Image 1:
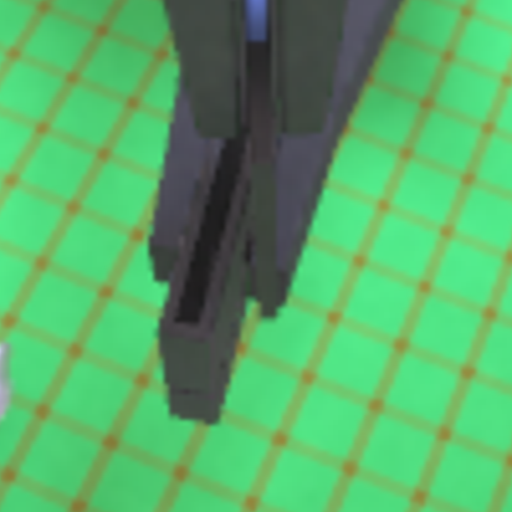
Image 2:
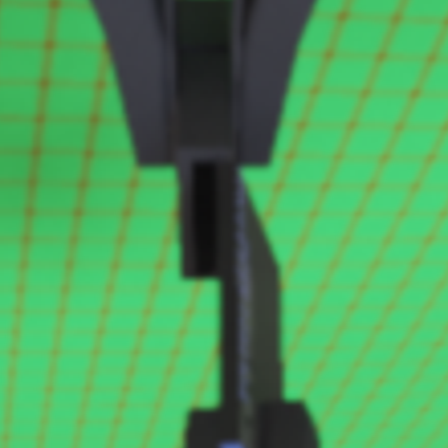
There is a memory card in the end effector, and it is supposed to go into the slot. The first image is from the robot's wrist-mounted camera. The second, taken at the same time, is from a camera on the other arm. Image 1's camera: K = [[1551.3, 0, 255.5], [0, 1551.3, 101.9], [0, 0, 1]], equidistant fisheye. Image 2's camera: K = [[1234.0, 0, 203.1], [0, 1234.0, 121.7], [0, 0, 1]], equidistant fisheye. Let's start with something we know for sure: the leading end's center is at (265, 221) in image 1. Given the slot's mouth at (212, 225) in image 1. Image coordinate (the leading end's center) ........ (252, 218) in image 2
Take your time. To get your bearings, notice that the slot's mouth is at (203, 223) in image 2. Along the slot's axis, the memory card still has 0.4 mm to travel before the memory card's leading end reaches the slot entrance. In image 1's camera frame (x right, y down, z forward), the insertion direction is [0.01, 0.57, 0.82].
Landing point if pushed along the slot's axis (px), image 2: (252, 215)

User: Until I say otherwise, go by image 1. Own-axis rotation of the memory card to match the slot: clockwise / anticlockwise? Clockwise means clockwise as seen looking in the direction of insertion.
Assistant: Clockwise

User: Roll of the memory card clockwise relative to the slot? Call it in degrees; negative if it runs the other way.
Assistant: -14

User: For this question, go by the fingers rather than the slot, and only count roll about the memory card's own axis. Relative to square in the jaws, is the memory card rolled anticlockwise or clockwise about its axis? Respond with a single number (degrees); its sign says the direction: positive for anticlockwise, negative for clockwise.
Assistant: 0
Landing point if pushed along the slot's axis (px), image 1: (265, 222)
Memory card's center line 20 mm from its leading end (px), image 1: (261, 122)
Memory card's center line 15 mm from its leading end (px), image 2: (254, 336)
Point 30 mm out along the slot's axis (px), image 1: (201, 64)
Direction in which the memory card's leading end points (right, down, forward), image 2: [0.01, -0.81, 0.59]

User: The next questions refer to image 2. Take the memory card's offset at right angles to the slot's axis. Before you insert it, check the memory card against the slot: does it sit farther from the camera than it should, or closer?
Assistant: Closer

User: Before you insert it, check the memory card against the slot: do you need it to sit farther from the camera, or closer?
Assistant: Farther

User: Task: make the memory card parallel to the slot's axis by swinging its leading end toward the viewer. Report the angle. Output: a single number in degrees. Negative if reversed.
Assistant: -1
